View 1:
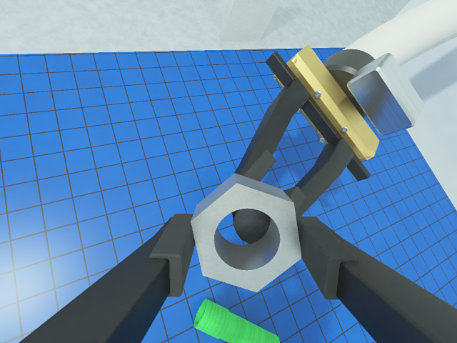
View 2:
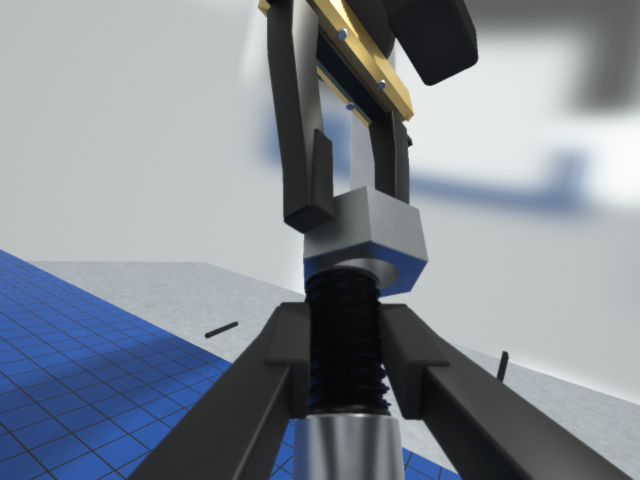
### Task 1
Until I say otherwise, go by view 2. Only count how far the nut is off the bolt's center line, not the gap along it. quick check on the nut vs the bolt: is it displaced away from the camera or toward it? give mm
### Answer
away from the camera, 4.5 mm
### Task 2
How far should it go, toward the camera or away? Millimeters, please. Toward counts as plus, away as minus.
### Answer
+4.5 mm
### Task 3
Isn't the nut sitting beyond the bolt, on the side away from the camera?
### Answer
Yes
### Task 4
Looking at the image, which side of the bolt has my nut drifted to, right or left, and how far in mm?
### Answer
Right, 6.5 mm
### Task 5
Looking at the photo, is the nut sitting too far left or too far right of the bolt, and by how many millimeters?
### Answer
Too far right, 6.5 mm
